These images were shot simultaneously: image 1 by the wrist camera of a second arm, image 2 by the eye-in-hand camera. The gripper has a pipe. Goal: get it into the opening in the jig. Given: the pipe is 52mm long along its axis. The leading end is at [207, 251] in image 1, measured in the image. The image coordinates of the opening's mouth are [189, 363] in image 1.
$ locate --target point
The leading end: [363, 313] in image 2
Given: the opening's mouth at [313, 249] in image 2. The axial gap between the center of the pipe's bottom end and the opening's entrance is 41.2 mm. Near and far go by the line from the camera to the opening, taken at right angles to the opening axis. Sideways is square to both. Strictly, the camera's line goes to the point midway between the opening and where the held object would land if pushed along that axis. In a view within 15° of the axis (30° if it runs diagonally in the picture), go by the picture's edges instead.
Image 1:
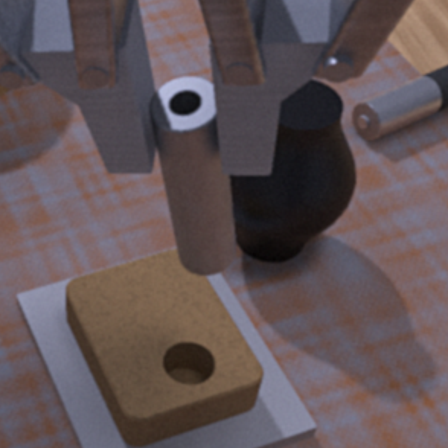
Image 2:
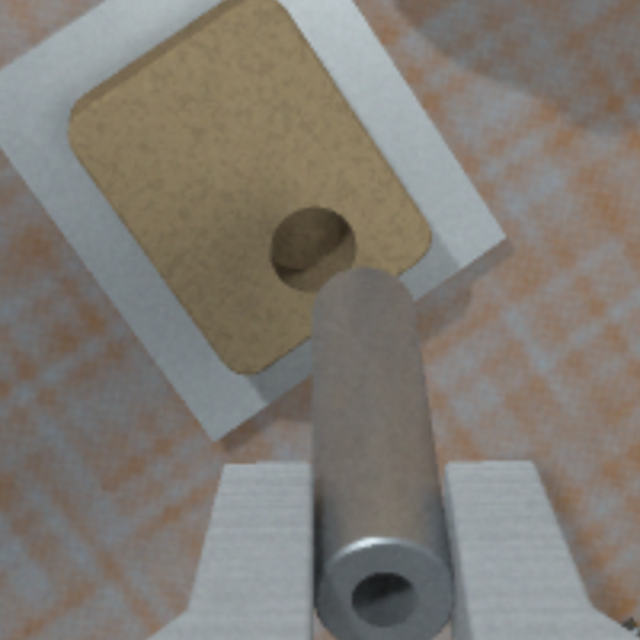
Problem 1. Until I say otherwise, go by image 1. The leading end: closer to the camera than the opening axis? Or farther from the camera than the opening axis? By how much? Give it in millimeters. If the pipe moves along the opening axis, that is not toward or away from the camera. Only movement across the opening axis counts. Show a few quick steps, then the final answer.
Image 1: leading end at [207, 251], opening at [189, 363]
Image 2: leading end at [363, 313], opening at [313, 249]
Let g be the gap along the axis, d the offset away from image 1's camera, and s the offset to the right in image 1
s ≈ 0.0 mm
In image 1 it looks 26.8 mm out along the axis: 0.58 g + 0.82 d = 26.8
In image 2 it looks 10.4 mm out along the axis: 0.33 g - 0.84 d + 0.44 s = 10.4
Solving: g = 41.0 mm, d = 3.7 mm
Answer: farther, 3.7 mm
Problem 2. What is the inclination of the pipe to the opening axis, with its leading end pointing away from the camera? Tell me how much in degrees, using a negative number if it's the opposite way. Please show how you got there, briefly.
Leading end at [207, 251]
50 mm back along its center line: [186, 110]
If it were straight, that would be at [235, 76]
The difference has a component of 32.4 px closer to the camera
At about 3.37 px/mm, that's 32.4 / 3.37 = 9.6 mm
Its back end leans asin(9.6 / 50) = 11° that way, so its leading end points farther from the camera
Answer: +11
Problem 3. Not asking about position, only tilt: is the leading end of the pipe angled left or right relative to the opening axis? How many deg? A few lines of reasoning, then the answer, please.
Leading end at [207, 251]
50 mm back along its center line: [186, 110]
If it were straight, that would be at [235, 76]
The difference has a component of 42.6 px left
At about 5.32 px/mm, that's 42.6 / 5.32 = 8.0 mm
Its back end leans asin(8.0 / 50) = 9° that way, so its leading end points right
Answer: right, 9 degrees
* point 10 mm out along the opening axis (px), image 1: [192, 341]
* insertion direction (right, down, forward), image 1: [0.04, 0.61, 0.79]
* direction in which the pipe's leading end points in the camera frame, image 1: [0.24, 0.46, 0.85]
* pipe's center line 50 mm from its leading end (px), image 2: [383, 584]
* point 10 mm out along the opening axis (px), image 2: [323, 268]
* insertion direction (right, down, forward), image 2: [-0.15, -0.10, 0.98]
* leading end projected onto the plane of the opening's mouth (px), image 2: [312, 228]
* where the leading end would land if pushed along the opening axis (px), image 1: [190, 352]
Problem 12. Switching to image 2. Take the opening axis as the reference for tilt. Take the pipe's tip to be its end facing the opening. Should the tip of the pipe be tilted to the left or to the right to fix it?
The tip should be tilted to the left.
